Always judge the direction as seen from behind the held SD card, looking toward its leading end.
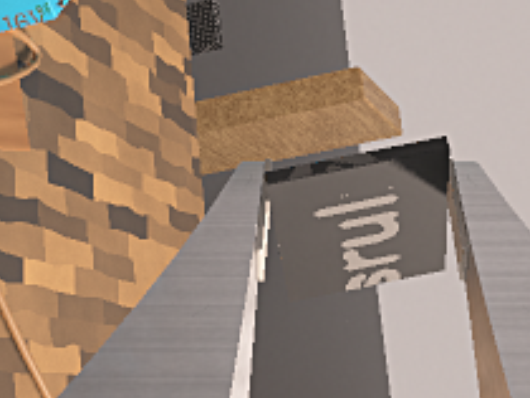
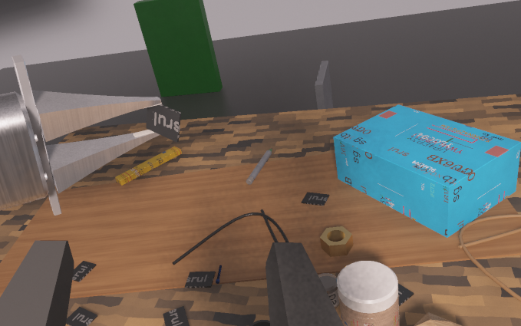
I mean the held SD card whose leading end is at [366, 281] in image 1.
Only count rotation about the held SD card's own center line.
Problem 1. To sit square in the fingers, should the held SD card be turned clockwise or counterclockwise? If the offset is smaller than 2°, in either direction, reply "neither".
clockwise
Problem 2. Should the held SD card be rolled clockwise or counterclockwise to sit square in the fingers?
clockwise
